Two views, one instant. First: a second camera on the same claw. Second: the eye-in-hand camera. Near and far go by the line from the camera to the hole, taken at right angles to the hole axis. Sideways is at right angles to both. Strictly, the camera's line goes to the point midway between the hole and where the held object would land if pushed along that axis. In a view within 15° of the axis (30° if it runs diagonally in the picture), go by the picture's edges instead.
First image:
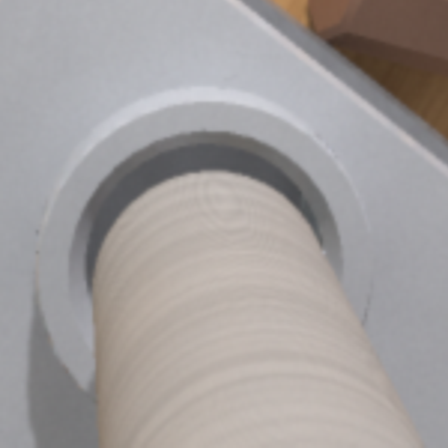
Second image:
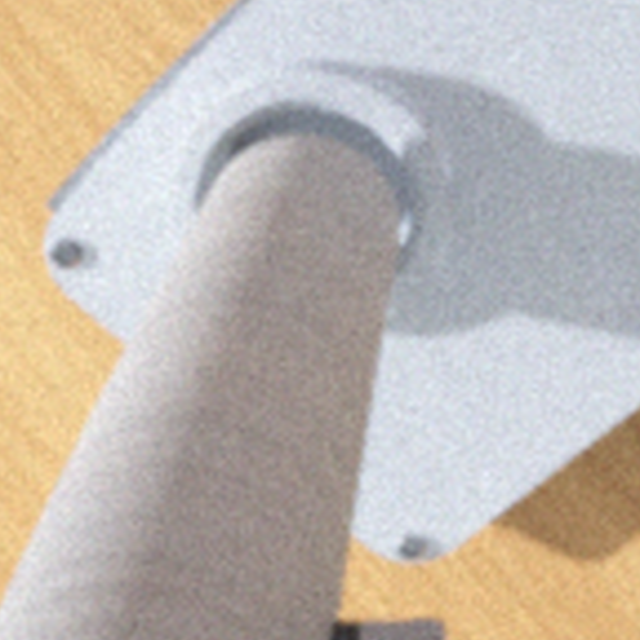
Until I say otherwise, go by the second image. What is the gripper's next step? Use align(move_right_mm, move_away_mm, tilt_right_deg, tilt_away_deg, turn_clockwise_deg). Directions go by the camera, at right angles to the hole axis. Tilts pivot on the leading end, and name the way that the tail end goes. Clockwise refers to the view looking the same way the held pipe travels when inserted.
align(-0.1, -0.2, -1, 0, 0)
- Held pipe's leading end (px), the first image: (210, 289)
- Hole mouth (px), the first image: (206, 269)
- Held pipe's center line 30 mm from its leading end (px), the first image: (238, 396)
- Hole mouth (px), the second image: (308, 209)
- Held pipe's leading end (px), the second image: (302, 227)
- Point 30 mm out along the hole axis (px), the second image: (276, 292)
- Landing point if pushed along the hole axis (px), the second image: (308, 210)
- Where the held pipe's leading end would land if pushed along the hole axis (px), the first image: (204, 270)
